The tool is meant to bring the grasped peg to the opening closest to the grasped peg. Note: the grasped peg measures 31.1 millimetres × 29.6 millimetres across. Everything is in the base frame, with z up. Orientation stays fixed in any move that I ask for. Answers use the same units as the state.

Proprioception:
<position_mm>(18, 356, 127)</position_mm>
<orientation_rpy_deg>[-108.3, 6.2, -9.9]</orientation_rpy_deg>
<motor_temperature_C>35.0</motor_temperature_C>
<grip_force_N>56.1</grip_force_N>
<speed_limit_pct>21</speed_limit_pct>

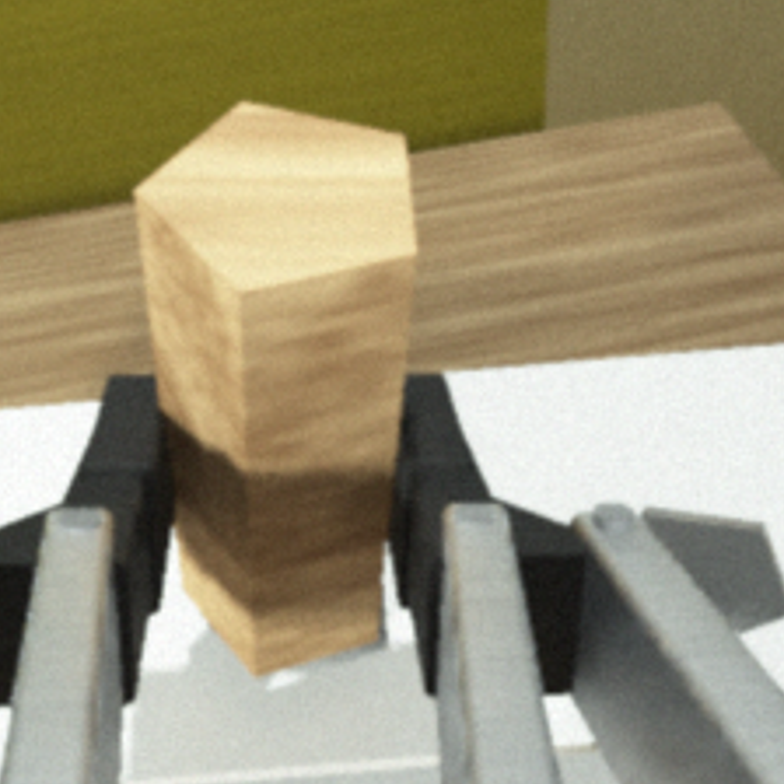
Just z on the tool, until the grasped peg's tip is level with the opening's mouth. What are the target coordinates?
(18, 356, 118)
